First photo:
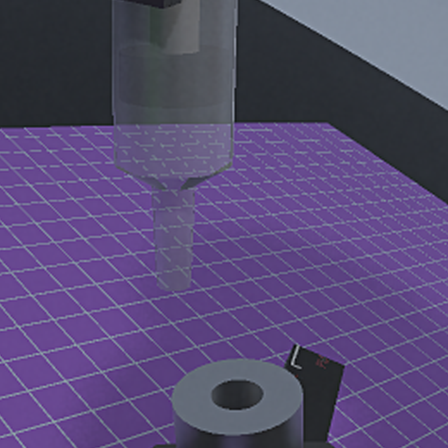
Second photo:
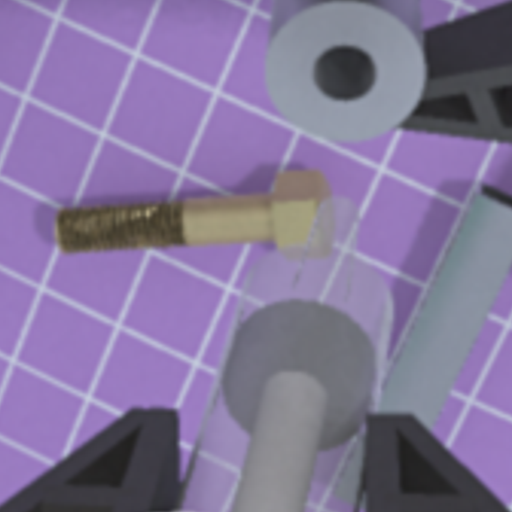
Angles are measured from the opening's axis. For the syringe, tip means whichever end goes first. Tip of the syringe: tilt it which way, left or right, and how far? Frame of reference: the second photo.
6° to the left
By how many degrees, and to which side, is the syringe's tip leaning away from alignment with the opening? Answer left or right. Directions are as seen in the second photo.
6 degrees, right
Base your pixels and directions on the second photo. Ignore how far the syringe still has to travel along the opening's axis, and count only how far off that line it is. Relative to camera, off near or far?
Far
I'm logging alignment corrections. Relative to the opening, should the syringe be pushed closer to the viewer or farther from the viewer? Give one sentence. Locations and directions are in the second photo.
It should be pushed closer to the viewer.
